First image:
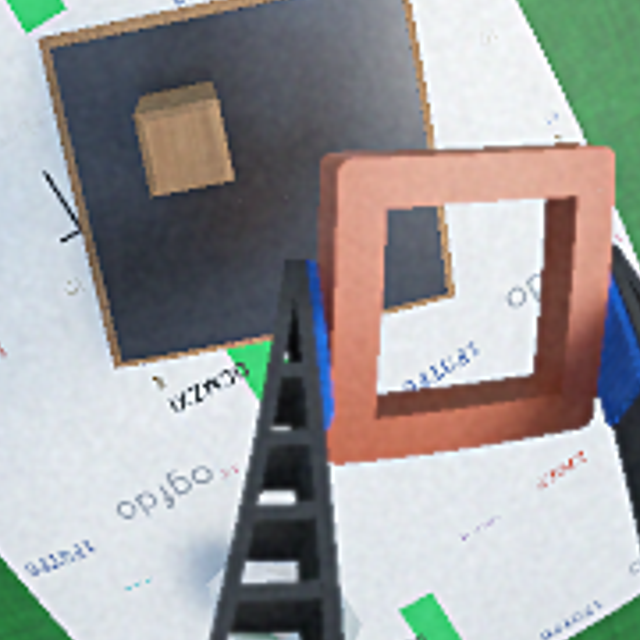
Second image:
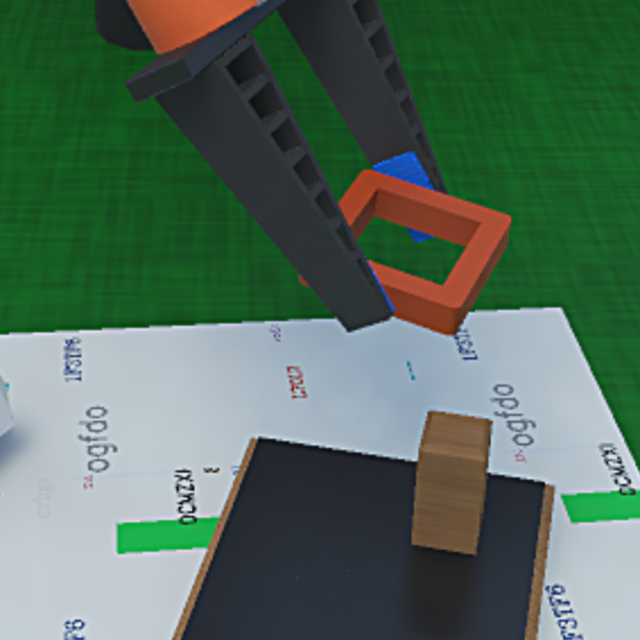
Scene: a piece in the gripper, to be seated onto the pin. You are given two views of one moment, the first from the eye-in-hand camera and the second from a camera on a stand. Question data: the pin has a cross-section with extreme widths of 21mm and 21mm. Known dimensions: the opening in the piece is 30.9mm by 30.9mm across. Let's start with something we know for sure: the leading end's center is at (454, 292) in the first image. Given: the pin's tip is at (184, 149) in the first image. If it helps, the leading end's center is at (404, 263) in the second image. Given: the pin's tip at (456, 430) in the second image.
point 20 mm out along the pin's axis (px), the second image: (461, 378)
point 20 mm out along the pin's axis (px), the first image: (184, 166)
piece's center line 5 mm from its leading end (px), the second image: (407, 249)

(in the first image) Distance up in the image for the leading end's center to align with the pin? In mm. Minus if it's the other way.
+6.5
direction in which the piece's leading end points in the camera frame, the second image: [-0.09, 0.82, 0.57]
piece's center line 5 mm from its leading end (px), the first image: (467, 300)

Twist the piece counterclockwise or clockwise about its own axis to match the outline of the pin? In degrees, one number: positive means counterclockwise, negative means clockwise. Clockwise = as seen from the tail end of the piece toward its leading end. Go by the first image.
+12

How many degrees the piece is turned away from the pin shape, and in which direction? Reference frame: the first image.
12° clockwise

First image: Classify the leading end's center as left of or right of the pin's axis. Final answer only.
right
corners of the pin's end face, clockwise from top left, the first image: (142, 122), (211, 108), (225, 175), (157, 189)

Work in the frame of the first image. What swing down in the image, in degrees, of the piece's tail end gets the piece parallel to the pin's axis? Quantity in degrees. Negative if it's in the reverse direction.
+6
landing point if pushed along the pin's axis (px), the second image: (388, 502)
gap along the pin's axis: 83.5 mm
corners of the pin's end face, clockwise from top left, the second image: (433, 410), (486, 418), (480, 451), (426, 442)
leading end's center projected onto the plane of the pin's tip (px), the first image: (351, 175)

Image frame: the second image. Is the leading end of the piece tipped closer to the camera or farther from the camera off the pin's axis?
farther
